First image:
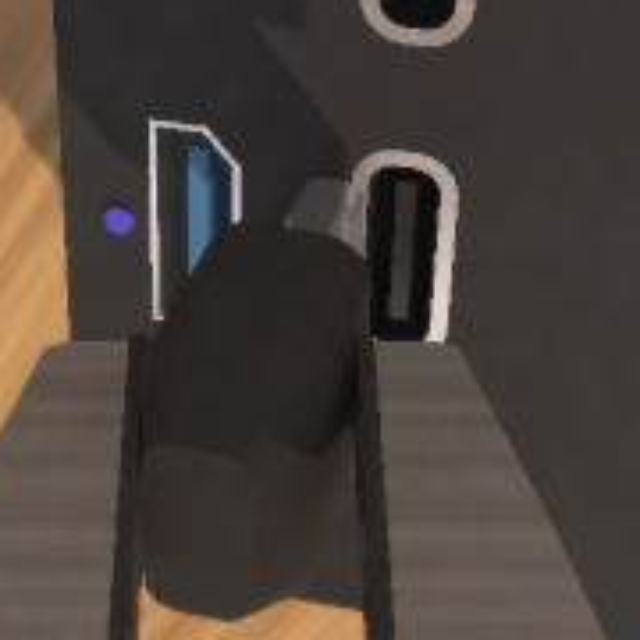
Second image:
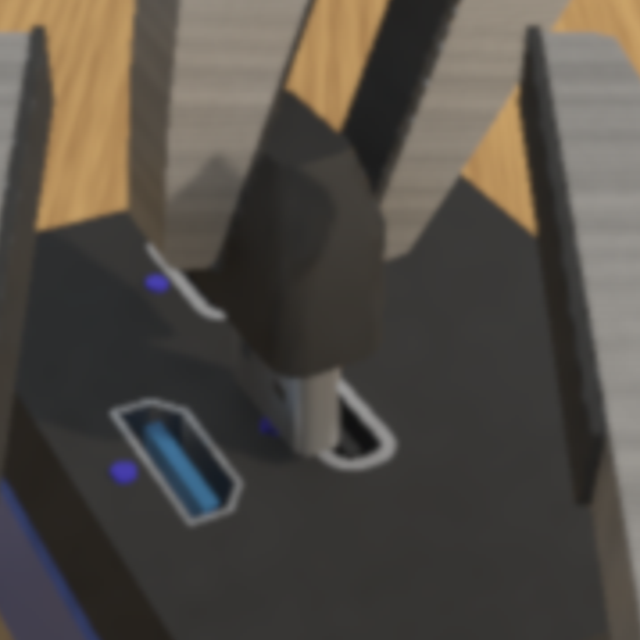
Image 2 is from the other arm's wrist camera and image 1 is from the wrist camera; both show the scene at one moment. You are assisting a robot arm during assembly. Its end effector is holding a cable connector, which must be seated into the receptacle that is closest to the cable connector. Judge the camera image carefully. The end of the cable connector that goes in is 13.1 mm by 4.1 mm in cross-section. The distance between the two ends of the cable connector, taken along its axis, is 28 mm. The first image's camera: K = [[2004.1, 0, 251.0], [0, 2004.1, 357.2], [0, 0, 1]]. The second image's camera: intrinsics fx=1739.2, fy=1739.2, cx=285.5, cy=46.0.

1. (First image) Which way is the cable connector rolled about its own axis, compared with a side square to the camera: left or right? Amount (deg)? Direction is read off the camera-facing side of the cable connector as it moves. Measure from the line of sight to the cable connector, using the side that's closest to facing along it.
20 degrees left

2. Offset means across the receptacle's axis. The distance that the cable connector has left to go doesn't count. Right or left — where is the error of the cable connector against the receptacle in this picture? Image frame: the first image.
Left

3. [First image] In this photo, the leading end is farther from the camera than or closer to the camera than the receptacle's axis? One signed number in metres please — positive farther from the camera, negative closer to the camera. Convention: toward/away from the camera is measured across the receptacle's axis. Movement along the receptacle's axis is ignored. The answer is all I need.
+0.0012

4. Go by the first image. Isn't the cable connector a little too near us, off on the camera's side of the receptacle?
No

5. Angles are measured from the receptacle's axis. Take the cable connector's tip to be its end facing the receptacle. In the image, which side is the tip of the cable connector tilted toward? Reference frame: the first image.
Right

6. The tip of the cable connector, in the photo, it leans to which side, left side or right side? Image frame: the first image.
right
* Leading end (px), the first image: (331, 265)
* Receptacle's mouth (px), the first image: (399, 258)
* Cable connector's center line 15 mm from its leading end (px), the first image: (264, 399)
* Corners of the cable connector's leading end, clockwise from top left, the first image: (303, 172), (366, 182), (357, 353), (297, 342)
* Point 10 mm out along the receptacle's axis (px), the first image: (369, 345)
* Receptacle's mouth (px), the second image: (325, 410)
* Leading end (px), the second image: (284, 408)
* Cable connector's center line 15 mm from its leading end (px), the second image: (284, 260)
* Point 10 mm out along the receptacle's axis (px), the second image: (331, 314)
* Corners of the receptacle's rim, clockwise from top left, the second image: (263, 373), (309, 359), (390, 449), (341, 465)
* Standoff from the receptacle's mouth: 0.0018 m
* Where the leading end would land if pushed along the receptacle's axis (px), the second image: (283, 424)
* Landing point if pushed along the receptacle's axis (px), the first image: (336, 250)
